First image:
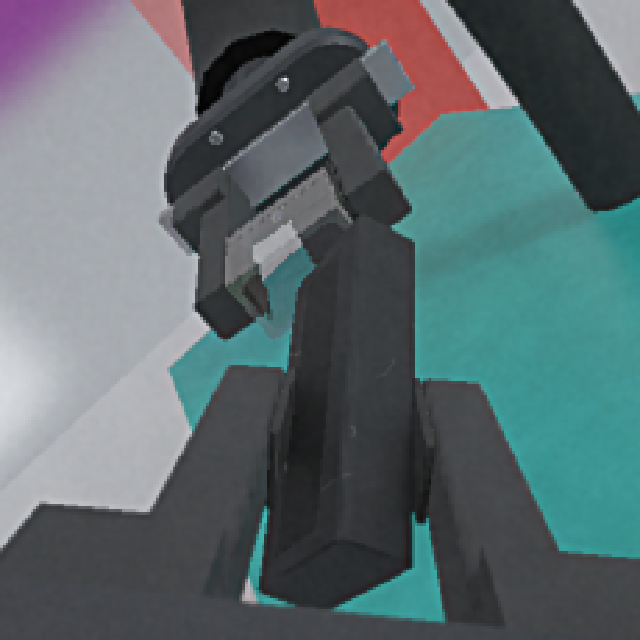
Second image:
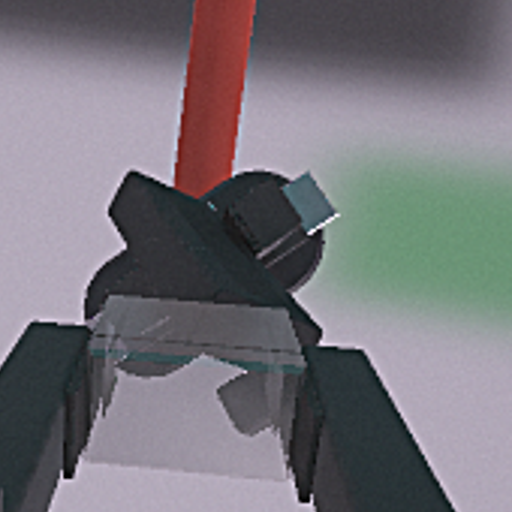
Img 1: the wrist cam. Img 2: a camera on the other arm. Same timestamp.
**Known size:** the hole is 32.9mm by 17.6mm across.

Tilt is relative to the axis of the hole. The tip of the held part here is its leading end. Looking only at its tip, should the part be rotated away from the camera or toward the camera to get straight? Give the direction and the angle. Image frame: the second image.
Toward the camera, 14.3°

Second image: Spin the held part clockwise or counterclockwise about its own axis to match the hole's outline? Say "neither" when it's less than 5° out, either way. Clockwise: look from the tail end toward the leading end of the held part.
Clockwise

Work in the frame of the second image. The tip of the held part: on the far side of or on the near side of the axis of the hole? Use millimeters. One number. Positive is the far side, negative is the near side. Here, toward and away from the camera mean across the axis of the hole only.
4

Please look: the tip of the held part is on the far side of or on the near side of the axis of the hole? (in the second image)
Far side

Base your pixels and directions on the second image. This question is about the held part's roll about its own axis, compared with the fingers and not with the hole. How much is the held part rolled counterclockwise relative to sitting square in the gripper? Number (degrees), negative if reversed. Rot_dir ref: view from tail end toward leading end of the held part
-29.7
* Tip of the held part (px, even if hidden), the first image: (353, 266)
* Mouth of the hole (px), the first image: (303, 277)
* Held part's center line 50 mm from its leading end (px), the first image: (341, 428)
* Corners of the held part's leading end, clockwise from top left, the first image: (362, 213), (414, 241), (346, 312), (297, 289)
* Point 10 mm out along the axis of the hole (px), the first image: (306, 292)
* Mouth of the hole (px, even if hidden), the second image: (192, 351)
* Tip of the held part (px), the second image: (256, 339)
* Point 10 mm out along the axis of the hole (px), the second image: (193, 337)
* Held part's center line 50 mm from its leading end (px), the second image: (192, 253)
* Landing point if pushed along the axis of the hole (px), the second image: (261, 362)
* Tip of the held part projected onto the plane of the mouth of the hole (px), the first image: (345, 243)

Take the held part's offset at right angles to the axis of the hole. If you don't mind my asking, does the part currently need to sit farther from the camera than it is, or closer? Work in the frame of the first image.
farther
